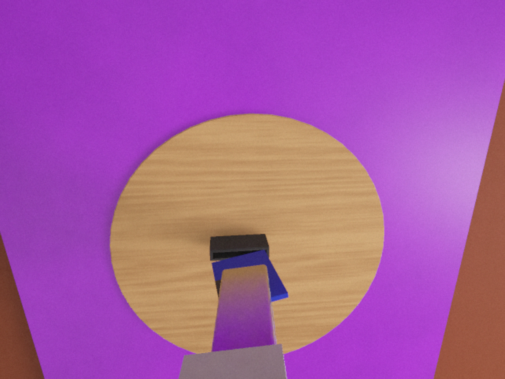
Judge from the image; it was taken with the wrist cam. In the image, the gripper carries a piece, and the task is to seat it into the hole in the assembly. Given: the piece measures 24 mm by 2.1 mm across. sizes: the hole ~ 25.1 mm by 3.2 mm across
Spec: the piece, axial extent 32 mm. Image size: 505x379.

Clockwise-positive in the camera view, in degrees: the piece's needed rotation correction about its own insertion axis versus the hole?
8°

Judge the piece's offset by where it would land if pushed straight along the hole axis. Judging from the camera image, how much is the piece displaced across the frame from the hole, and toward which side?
0.8 mm toward the left

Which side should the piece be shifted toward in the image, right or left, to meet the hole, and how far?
Right, 0.8 mm

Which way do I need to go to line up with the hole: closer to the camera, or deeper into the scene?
Deeper into the scene.

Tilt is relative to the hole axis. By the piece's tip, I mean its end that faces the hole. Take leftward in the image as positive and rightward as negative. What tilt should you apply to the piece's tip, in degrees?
-7°

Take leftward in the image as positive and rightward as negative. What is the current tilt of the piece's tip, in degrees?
7°

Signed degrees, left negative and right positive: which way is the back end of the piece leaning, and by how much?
+7°
